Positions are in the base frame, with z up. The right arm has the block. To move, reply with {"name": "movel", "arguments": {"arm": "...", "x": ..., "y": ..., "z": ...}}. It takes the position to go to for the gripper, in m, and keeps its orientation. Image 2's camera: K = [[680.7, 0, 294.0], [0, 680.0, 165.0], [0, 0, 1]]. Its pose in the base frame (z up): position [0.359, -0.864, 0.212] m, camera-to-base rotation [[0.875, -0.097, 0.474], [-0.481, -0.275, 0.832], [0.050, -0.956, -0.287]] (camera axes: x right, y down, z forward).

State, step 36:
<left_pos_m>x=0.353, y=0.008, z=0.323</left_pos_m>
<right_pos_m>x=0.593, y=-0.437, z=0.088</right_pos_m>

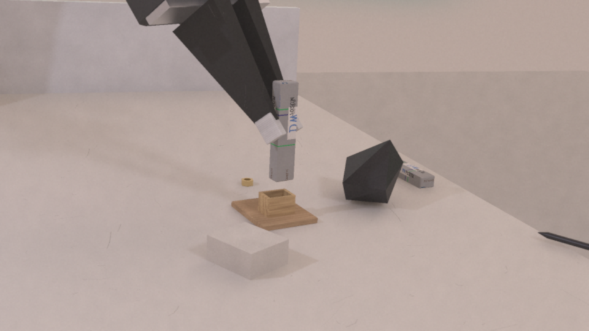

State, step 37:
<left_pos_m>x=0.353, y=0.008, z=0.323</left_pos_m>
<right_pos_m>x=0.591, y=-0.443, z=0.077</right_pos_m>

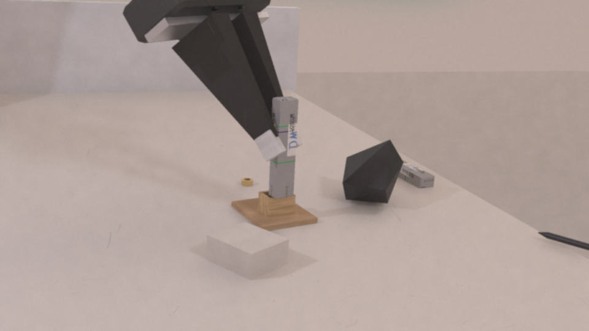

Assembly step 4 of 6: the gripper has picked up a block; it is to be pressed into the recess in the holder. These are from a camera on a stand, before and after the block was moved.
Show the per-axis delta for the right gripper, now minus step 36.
x=-0.002, y=-0.006, z=-0.011

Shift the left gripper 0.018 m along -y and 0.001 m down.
{"name": "movel", "arguments": {"arm": "left", "x": 0.353, "y": -0.010, "z": 0.322}}
